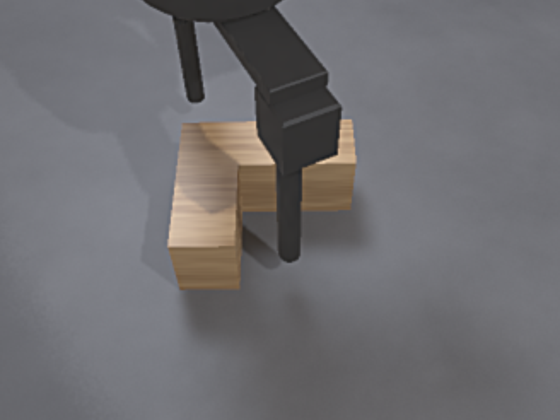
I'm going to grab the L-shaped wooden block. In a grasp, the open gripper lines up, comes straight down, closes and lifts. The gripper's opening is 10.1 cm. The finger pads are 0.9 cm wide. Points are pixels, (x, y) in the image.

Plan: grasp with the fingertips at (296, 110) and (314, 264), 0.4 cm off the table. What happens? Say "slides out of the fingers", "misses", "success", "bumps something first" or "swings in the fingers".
success
